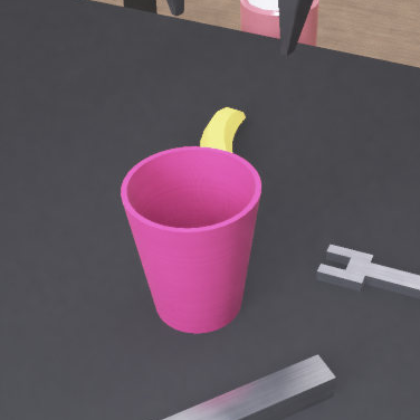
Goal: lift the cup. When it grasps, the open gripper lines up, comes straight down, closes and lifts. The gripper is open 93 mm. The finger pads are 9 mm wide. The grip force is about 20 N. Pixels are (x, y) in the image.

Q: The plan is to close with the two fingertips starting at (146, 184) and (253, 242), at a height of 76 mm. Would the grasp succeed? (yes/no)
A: yes
